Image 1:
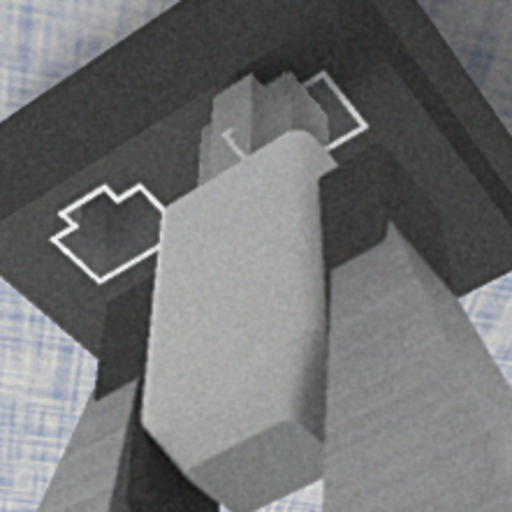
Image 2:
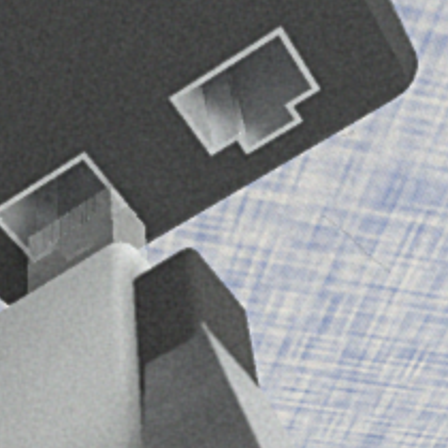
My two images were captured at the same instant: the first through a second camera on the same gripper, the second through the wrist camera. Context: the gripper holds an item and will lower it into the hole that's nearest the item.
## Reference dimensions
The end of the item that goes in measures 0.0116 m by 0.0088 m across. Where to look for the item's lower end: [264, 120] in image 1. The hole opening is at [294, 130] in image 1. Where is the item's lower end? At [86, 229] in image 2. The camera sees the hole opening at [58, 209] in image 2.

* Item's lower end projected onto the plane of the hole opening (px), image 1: [264, 114]
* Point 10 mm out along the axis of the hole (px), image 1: [296, 186]

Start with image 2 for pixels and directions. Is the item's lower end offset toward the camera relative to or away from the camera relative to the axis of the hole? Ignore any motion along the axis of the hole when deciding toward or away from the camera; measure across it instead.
Away
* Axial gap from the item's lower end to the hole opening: 1.2 mm

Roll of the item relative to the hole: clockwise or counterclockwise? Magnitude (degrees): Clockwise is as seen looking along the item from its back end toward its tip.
Counterclockwise, 1°
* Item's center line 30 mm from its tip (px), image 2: [91, 411]
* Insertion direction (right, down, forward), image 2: [-0.04, -0.71, 0.71]

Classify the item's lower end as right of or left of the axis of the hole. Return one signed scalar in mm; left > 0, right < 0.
-3.2

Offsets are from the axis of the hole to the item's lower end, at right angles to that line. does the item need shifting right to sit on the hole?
no
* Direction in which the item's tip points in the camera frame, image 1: [-0.03, -0.69, 0.72]
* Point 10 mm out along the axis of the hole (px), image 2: [58, 261]
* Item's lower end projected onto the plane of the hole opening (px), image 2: [86, 223]
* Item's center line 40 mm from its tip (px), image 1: [264, 395]

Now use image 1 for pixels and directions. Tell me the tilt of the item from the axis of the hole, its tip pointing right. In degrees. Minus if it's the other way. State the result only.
0
